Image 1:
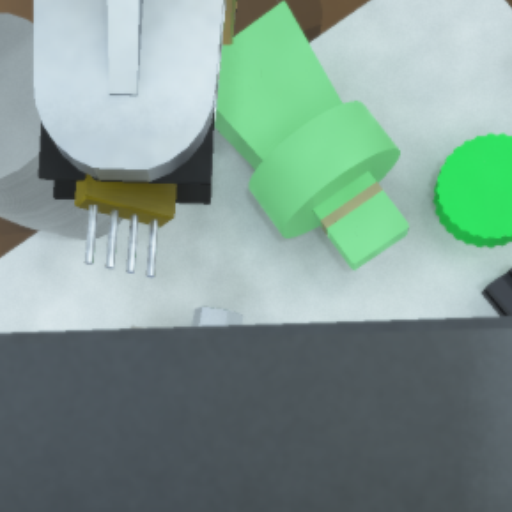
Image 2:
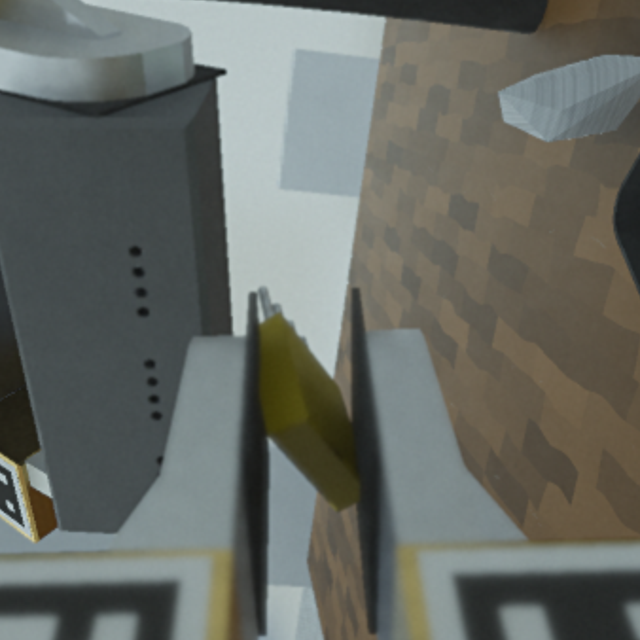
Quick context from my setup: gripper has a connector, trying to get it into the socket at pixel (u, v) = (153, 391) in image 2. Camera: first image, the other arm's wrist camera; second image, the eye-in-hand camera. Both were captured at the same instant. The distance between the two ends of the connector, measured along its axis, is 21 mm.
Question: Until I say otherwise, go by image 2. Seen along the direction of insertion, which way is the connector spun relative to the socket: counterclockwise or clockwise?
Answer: It's spun counterclockwise.
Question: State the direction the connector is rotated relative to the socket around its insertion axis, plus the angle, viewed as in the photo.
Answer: counterclockwise, 30°
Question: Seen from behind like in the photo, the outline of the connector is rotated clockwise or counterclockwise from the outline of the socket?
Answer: counterclockwise
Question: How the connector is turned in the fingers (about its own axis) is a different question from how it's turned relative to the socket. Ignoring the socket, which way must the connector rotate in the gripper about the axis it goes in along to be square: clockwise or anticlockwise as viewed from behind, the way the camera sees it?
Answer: clockwise
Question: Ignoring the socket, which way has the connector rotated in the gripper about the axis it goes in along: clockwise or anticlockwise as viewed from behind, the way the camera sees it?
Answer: anticlockwise
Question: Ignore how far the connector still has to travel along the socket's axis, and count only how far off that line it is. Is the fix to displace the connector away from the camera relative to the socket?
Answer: Yes
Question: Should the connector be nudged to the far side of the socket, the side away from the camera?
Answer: Yes
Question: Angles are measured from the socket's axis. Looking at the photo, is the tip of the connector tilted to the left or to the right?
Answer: To the left.
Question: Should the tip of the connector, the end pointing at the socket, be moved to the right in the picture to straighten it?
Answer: Yes
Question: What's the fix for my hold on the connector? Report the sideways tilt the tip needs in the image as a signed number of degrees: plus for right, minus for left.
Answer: 14°
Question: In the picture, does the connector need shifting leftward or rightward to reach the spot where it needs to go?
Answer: It needs shifting leftward.
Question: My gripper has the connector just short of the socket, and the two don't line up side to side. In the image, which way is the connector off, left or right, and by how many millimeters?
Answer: Right, 11.3 mm
